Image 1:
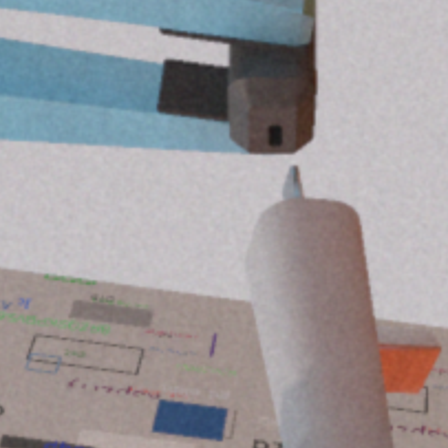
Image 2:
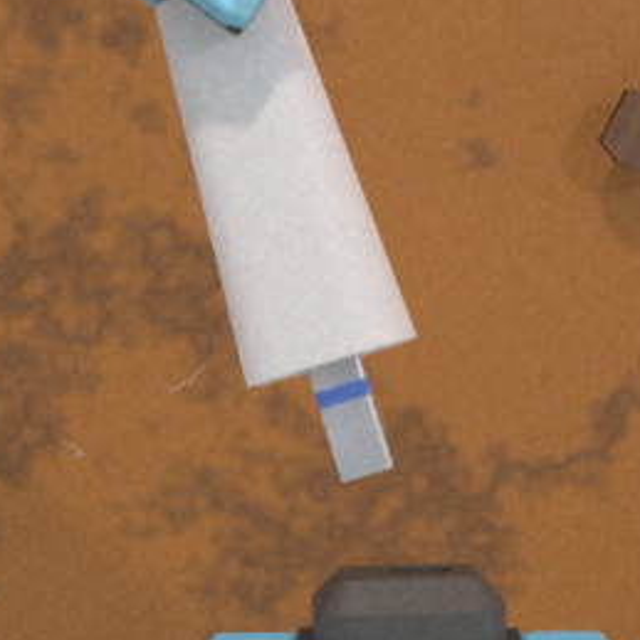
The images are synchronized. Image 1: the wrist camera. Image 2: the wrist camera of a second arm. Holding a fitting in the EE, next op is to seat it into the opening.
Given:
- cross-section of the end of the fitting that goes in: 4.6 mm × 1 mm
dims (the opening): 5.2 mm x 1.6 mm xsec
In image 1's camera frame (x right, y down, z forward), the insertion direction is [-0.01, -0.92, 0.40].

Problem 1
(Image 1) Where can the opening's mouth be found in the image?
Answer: (275, 136)

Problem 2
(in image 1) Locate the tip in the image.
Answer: (290, 178)

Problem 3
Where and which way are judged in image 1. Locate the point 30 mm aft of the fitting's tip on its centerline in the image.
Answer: (330, 404)

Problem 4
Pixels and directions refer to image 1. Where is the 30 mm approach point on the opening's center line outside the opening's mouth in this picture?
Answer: (275, 385)

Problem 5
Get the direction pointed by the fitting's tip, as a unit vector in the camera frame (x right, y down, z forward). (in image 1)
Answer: [-0.14, -0.76, 0.63]

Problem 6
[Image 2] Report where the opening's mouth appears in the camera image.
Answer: (420, 570)

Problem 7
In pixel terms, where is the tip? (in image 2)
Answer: (367, 474)

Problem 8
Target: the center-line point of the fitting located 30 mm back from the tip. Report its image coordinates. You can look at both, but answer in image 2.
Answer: (258, 120)

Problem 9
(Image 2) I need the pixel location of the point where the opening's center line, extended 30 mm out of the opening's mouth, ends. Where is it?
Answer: (416, 195)

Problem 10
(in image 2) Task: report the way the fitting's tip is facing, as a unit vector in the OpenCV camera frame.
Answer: [0.29, 0.96, 0.00]

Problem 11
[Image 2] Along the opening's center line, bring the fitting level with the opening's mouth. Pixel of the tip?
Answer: (369, 567)

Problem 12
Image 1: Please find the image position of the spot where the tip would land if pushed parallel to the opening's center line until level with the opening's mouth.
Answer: (289, 118)

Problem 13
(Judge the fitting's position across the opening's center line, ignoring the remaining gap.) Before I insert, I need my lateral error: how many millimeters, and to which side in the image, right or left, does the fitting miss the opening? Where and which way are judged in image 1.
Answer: 1.6 mm, right

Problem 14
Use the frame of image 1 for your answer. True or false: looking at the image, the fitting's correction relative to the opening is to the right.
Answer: False

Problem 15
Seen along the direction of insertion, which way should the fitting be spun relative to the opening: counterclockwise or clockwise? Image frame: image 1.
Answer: It should be spun counterclockwise.

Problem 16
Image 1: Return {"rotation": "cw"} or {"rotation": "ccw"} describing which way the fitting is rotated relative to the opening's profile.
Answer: {"rotation": "cw"}

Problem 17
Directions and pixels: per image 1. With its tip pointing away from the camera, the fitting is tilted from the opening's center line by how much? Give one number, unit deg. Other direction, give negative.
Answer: 16

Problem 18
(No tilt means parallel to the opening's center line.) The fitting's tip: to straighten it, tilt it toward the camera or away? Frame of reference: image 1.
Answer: Toward, by 16°.

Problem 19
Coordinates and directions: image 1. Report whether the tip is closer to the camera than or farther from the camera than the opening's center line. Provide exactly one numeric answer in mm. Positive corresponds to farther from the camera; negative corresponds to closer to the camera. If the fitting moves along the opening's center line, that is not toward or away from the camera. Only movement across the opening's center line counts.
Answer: -4.0

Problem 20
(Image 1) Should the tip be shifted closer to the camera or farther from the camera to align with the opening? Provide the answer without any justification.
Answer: farther

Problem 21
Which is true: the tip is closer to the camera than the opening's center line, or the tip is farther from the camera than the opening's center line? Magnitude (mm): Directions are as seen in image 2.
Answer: farther, 1.3 mm
